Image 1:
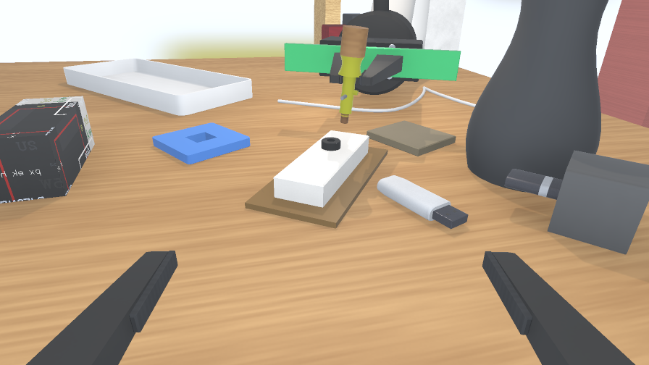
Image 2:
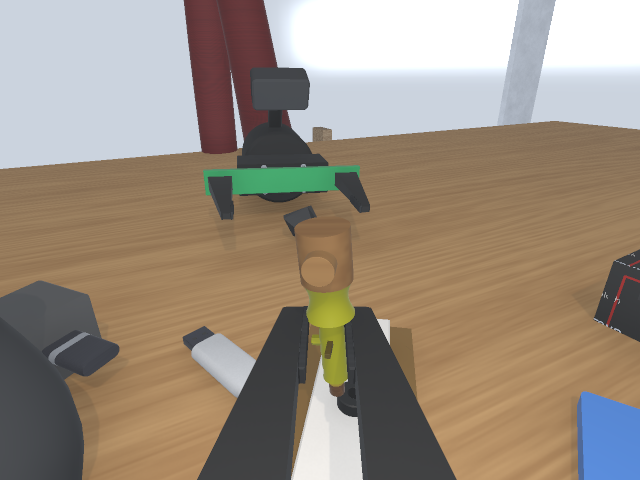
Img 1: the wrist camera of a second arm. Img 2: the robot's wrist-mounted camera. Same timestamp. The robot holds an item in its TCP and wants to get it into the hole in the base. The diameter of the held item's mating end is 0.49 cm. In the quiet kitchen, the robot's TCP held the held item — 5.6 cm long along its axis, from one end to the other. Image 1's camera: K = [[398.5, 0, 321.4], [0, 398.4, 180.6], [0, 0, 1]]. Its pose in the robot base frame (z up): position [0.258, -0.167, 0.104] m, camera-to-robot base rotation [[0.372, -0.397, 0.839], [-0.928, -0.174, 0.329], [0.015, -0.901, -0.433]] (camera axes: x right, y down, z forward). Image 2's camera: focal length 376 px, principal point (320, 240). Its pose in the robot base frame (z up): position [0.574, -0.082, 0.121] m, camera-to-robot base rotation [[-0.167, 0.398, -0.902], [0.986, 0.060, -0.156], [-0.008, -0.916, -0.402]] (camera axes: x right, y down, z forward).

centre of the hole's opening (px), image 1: (331, 140)
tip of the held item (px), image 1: (344, 122)
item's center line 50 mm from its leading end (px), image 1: (354, 37)
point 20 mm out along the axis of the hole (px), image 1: (331, 108)
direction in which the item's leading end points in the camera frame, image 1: [-0.09, 0.89, 0.45]
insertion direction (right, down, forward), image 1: [-0.02, 0.90, 0.43]
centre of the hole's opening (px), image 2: (354, 392)
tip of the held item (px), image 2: (337, 391)
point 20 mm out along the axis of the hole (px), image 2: (356, 346)
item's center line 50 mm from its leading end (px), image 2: (324, 246)
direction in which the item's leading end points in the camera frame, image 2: [0.09, 0.91, 0.40]
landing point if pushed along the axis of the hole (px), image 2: (337, 412)
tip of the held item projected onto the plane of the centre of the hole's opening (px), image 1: (343, 136)
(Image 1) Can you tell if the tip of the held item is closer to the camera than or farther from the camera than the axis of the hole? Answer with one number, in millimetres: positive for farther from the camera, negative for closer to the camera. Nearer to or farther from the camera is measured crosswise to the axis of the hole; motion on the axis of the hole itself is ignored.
+7
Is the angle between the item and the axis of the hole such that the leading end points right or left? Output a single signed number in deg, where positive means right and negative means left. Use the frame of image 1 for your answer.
-4
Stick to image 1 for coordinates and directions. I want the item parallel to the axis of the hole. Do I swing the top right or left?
left
